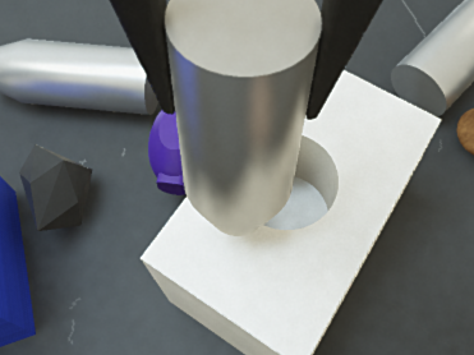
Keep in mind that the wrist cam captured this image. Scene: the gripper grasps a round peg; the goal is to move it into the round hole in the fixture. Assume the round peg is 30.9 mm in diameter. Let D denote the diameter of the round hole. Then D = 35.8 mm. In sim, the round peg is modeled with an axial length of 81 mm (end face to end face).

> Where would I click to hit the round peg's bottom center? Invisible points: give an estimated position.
(237, 208)
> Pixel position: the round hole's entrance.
(285, 179)
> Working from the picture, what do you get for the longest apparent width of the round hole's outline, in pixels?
105 px
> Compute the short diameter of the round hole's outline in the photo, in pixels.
97 px
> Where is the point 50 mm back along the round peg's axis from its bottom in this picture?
(240, 110)
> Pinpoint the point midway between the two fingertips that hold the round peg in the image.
(240, 108)
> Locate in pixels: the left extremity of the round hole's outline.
(233, 180)
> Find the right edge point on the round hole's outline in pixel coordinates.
(338, 178)
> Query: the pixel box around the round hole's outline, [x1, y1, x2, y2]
[233, 132, 338, 229]
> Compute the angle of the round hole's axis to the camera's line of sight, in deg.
23°
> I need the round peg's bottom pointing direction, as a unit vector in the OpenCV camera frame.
[-0.05, 0.61, 0.79]
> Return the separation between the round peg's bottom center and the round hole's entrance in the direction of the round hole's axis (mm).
11.7 mm
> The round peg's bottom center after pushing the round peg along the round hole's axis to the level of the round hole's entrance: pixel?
(239, 221)
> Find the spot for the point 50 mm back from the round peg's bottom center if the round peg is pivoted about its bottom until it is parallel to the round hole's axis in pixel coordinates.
(228, 132)
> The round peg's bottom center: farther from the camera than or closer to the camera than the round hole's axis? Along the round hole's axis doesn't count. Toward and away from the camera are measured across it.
closer
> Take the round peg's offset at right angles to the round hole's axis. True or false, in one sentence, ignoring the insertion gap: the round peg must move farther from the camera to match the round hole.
True, it must move farther from the camera.
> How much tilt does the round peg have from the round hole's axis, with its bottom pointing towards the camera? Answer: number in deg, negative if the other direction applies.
+7
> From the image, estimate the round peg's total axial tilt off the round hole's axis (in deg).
8°
